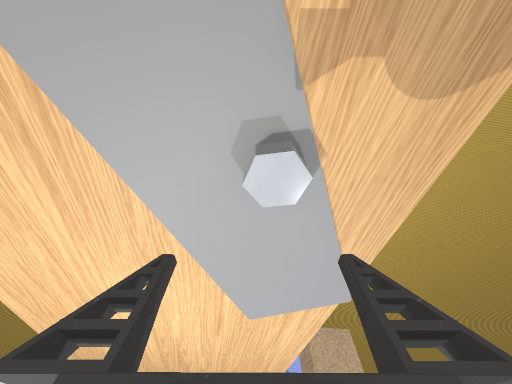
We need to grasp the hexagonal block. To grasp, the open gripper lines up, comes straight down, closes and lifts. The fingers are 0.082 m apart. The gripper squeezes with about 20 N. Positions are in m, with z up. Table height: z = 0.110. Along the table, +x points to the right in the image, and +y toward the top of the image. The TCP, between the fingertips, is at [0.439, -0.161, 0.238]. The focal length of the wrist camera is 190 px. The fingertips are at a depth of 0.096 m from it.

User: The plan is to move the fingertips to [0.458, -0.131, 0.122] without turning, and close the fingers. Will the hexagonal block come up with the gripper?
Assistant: No.

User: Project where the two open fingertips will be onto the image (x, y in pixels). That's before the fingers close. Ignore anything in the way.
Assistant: [233, 130] and [322, 130]

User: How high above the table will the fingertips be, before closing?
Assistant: 0.012 m

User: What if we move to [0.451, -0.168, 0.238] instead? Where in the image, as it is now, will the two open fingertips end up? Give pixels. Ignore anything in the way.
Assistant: [200, 266] and [357, 266]
